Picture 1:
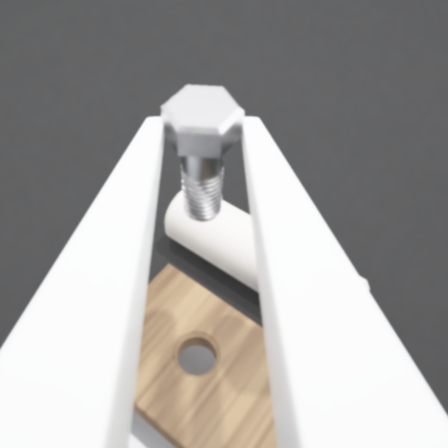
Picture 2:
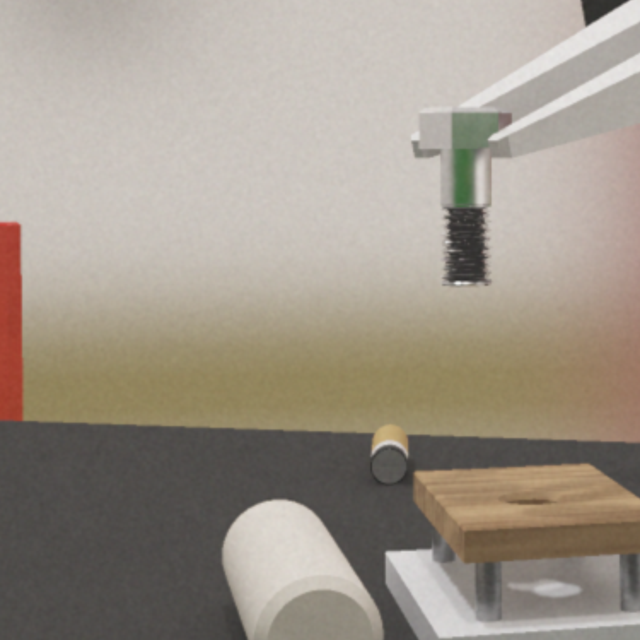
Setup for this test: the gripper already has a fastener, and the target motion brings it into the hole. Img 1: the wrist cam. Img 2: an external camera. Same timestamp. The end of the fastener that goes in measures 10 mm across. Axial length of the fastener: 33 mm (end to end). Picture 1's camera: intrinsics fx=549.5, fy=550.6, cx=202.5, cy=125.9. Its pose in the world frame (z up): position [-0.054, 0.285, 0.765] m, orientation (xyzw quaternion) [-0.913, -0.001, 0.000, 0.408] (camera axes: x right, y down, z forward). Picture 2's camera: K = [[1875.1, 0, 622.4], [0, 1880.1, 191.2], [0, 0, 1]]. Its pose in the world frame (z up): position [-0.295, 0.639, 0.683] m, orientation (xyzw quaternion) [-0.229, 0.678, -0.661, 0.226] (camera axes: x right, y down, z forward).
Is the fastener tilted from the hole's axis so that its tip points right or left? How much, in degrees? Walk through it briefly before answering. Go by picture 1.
Tip at (202, 207)
30 mm back along its center line: (202, 117)
If it were straight, that would be at (202, 117)
The difference has a component of 0.0 px left
At about 4.62 px/mm, that's 0.0 / 4.62 = 0.0 mm
Its top leans asin(0.0 / 30) = 0° that way
So: 0°
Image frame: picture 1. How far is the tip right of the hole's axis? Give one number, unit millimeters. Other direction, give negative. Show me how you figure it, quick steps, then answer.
Tip at (202, 207), hole at (196, 353)
Gap along the axis ≈ 42.9 mm
Pushed straight in, it lands at (202, 298)
Its miss has a component of 6.4 px right
Scale that way ≈ 3.41 px/mm
Offset = 6.4 / 3.41 = 1.9 mm
So: 1.9
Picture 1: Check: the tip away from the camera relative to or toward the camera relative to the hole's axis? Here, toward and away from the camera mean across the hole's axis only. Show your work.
Picture 1: tip at (202, 207), hole at (196, 353)
Picture 2: tip at (466, 284), hole at (532, 498)
Let g be the gap along the axis, d the offset away from picture 1's camera, and s the offset to the right in picture 1
s ≈ 1.9 mm
In picture 1 it looks 34.0 mm out along the axis: 0.44 g + 0.9 d - 0.01 s = 34.0
In picture 2 it looks 40.0 mm out along the axis: 0.98 g - 0.14 d + 0.12 s = 40.0
Solving: g = 43.0 mm, d = 16.8 mm
So: away
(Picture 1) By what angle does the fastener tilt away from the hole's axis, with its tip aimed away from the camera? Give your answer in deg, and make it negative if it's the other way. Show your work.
If it were straight, the fastener would be seen about 40° from end-on
It's seen about 40° from end-on
Its top leans 40 - 40 = 0°
So: 0
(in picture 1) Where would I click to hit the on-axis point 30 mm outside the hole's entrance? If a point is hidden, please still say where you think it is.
(195, 295)
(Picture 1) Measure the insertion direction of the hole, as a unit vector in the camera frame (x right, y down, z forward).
[0.00, 0.75, 0.67]
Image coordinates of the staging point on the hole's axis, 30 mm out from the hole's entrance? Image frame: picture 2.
(531, 345)
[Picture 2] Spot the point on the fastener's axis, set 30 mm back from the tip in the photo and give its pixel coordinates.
(465, 126)
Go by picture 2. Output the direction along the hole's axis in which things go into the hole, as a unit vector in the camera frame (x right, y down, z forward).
[0.00, 1.00, 0.02]
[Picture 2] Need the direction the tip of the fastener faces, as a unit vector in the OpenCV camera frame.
[0.00, 1.00, 0.02]
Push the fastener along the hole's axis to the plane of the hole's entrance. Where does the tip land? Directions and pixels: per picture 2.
(467, 510)
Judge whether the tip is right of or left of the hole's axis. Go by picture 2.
left
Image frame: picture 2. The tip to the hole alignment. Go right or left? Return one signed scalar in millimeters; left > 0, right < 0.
-12.5
